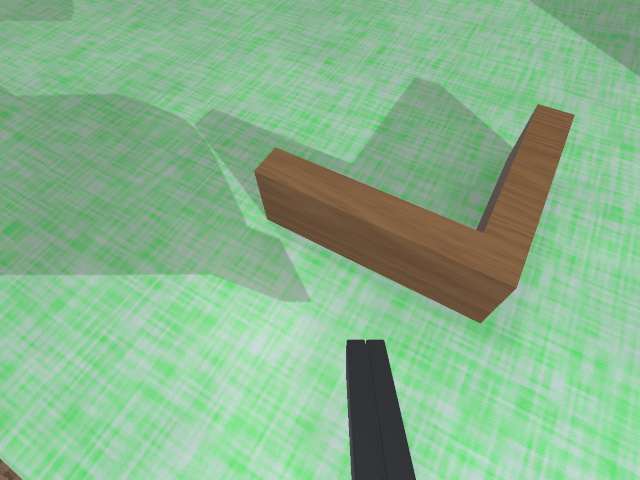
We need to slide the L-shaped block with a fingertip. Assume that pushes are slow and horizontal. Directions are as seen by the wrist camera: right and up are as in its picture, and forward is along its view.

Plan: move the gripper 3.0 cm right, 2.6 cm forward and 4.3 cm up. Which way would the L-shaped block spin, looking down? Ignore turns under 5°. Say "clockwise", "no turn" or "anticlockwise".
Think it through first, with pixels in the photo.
The push goes from (364, 356) to (433, 226).
In the photo, it goes mostly up.
The center of mass is at (437, 215). Projected to the push's height, it's at (441, 205).
The push's line passes through the center of mass.
Pushing up, through the center of mass, slides it with almost no turn.
Answer: no turn

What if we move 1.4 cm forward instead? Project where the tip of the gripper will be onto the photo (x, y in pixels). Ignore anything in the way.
(359, 343)

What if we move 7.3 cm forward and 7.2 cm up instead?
(347, 175)
